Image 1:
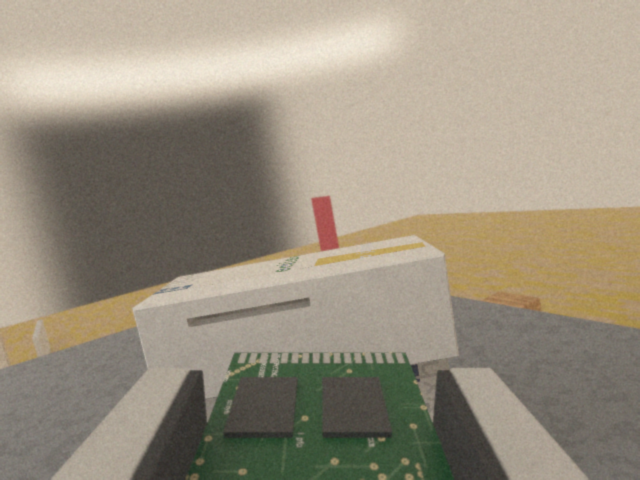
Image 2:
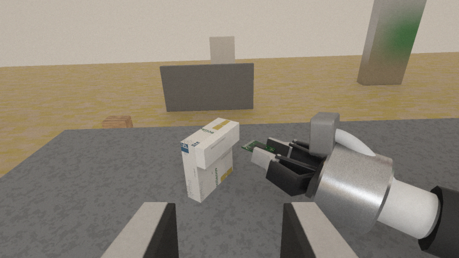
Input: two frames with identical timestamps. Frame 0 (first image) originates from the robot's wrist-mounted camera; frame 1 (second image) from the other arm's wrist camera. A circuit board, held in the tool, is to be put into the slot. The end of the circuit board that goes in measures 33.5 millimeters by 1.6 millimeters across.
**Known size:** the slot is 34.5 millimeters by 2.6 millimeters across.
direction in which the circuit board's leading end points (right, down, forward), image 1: [0.00, -0.26, 0.97]
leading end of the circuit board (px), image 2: (247, 143)
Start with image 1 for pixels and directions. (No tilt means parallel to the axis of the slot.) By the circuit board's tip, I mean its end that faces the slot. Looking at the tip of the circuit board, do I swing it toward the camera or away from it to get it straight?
Away
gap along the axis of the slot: 32.8 mm
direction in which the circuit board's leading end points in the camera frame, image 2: [-0.83, -0.33, 0.44]
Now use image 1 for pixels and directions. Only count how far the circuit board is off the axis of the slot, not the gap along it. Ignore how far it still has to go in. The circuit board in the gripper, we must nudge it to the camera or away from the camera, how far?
Away from the camera, 7.5 mm.
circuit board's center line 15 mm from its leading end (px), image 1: (320, 404)
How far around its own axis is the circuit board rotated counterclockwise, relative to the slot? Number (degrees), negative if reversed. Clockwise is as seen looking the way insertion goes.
-10
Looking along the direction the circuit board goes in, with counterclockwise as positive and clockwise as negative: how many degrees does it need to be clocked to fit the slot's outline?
10°
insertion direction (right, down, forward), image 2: [-0.85, -0.22, 0.49]
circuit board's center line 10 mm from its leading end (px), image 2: (254, 146)
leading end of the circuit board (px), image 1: (320, 355)
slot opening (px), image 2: (218, 142)
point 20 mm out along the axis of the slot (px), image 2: (231, 146)
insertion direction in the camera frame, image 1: [0.01, -0.14, 0.99]
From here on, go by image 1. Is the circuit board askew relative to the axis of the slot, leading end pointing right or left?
left
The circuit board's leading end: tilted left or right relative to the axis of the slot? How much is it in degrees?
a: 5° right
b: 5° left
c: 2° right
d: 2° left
d
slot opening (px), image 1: (248, 312)
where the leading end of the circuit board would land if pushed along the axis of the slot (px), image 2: (226, 137)
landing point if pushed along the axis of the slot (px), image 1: (320, 305)
